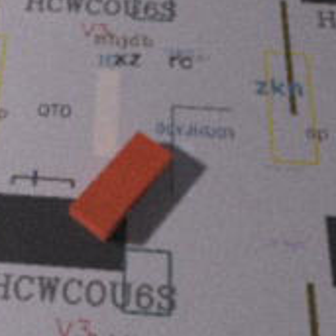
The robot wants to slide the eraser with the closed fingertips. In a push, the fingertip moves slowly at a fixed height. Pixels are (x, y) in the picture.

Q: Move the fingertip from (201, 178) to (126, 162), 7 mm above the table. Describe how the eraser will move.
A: It slides, and turns counterclockwise by about 40° (seen from above).
